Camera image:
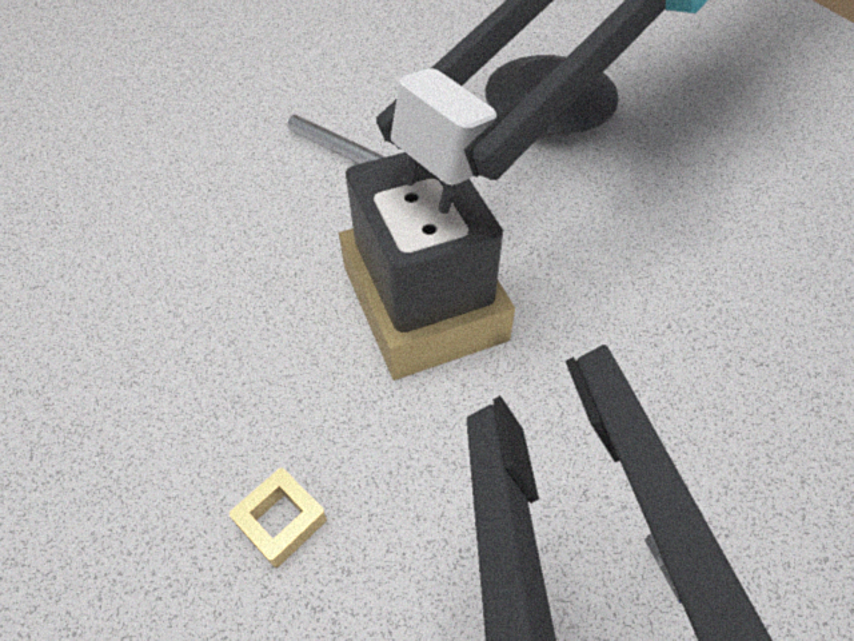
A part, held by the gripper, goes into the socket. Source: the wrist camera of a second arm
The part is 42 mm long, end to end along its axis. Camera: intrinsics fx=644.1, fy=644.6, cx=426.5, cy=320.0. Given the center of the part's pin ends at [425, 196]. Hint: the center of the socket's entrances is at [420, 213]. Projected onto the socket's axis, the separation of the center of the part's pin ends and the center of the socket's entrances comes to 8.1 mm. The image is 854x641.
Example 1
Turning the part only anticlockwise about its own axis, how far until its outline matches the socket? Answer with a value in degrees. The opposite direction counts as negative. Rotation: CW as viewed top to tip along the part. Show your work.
Across its tip, its midline runs from [405, 180] to [447, 214]
Matched to the socket, that would run from [414, 177] to [437, 216]
So it's rolled about 22° anticlockwise
So: -22

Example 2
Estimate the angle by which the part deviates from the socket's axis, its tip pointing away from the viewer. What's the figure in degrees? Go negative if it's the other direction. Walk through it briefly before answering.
Tip at [425, 196]
30 mm back along its center line: [441, 127]
If it were straight, that would be at [424, 130]
The difference has a component of 3.6 px away from the viewer
At about 1.82 px/mm, that's 3.6 / 1.82 = 2.0 mm
Its top leans asin(2.0 / 30) = 4° that way, so its tip points toward the viewer
So: -4

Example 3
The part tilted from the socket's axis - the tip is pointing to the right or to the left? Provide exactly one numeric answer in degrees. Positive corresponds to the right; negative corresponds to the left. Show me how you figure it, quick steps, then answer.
Tip at [425, 196]
30 mm back along its center line: [441, 127]
If it were straight, that would be at [424, 130]
The difference has a component of 16.3 px to the right
At about 2.93 px/mm, that's 16.3 / 2.93 = 5.6 mm
Its top leans asin(5.6 / 30) = 11° that way, so its tip points to the left
So: -11

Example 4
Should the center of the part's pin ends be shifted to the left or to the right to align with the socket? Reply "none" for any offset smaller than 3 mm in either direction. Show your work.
Tip at [425, 196], socket at [420, 213]
Gap along the axis ≈ 8.1 mm
Pushed straight in, it lands at [426, 212]
Its miss has a component of 5.9 px to the right
Scale that way ≈ 2.59 px/mm
Offset = 5.9 / 2.59 = 2.3 mm
So: none

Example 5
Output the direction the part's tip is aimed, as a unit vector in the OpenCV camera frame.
[-0.18, 0.65, 0.74]

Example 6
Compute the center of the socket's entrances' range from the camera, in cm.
25.2 cm
